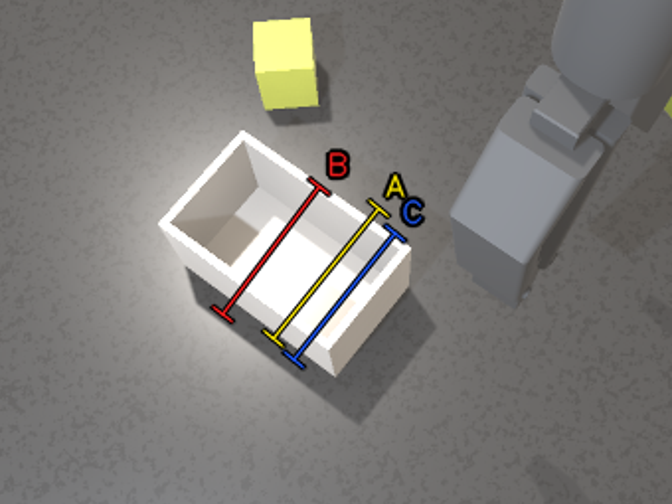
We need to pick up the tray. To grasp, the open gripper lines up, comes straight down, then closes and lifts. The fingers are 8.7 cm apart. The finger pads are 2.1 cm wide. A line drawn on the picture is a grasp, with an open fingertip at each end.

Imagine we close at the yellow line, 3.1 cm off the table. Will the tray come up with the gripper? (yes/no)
yes
